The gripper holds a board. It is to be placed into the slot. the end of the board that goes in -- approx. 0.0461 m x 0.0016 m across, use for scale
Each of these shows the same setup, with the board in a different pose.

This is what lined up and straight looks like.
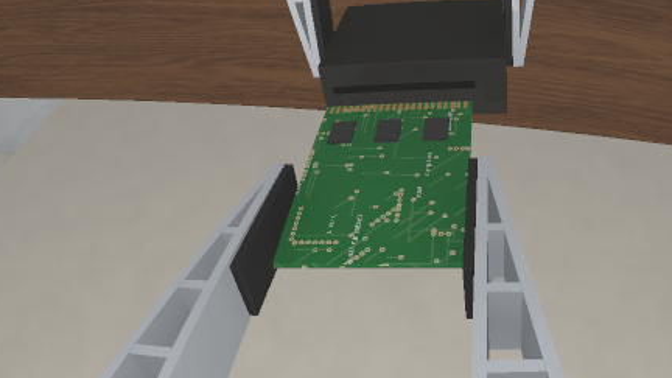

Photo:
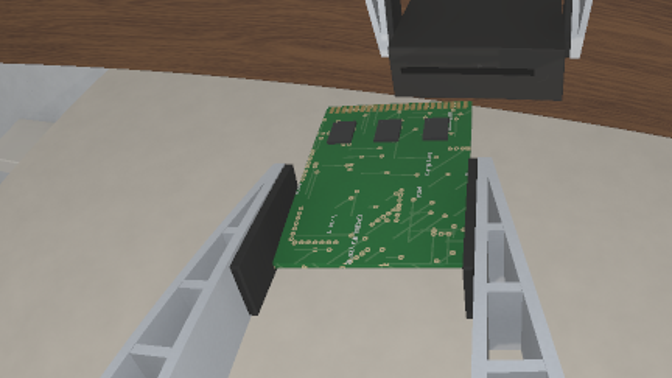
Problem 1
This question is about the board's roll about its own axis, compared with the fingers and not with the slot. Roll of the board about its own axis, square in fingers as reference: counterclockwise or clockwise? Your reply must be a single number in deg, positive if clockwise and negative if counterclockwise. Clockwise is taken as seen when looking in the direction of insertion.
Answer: 0.0

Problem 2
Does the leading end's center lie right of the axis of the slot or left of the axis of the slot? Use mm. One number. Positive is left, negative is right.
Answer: 19

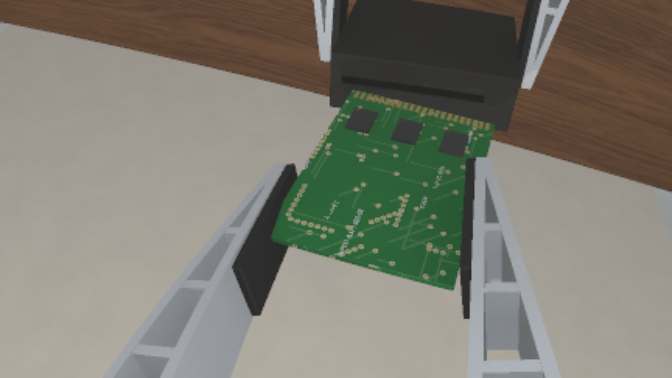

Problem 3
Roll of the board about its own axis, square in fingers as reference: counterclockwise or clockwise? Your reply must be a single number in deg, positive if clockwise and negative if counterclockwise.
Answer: 13.1

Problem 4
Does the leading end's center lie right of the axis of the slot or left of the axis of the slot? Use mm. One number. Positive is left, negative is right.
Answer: -4

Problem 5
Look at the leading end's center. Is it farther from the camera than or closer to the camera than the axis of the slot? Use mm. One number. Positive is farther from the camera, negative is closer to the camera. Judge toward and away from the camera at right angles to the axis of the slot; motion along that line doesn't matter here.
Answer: 0

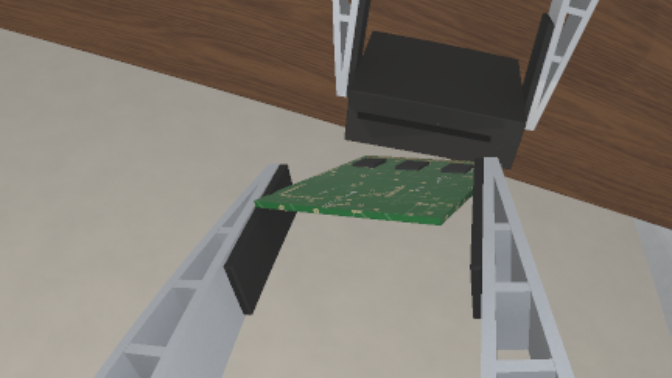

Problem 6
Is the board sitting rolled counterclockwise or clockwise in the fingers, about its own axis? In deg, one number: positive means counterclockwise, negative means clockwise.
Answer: -2.8

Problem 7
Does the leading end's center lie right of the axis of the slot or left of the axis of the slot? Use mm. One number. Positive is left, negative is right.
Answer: -4

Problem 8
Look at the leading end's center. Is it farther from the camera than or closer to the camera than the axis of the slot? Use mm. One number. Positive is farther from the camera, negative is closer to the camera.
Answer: 1
